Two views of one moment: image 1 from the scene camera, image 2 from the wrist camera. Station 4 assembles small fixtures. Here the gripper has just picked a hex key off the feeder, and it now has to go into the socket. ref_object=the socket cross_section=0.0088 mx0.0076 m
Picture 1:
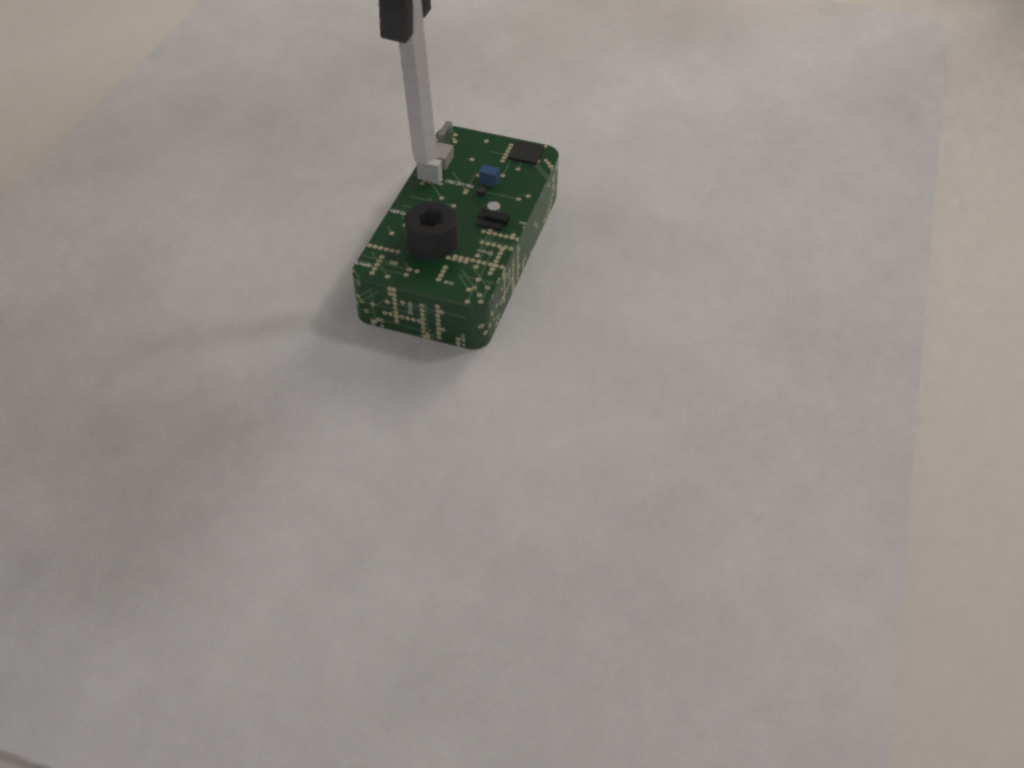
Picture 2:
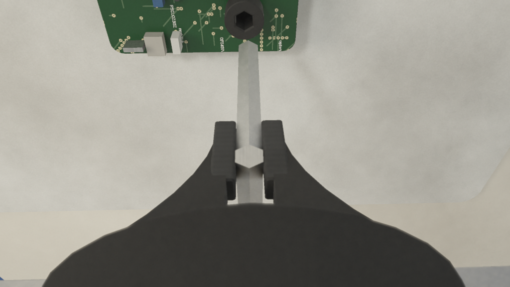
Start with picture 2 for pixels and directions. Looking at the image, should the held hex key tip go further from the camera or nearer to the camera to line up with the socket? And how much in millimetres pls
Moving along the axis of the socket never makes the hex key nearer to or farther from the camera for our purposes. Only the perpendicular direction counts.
0.1 mm further
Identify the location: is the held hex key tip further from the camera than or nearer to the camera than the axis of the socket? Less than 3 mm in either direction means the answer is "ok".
ok
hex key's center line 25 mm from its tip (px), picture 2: [248, 88]
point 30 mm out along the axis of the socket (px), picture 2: [244, 55]
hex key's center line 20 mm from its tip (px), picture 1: [418, 100]
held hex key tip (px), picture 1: [425, 156]
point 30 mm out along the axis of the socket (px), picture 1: [426, 141]
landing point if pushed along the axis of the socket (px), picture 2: [247, 21]
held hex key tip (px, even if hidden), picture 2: [248, 49]
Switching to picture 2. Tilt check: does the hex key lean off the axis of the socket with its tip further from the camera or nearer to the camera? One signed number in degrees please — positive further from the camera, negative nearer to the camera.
-2.9
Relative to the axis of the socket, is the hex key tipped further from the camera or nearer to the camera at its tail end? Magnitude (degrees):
2.9° further
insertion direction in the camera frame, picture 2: [-0.02, -0.68, 0.74]
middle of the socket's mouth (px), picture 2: [244, 21]
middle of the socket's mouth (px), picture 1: [430, 217]
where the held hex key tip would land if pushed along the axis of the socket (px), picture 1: [428, 220]
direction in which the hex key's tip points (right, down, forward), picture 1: [0.03, 0.67, 0.74]
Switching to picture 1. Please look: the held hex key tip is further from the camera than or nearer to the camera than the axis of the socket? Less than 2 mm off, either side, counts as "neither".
neither
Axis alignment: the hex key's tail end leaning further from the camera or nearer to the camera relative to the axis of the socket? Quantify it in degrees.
1.4° further
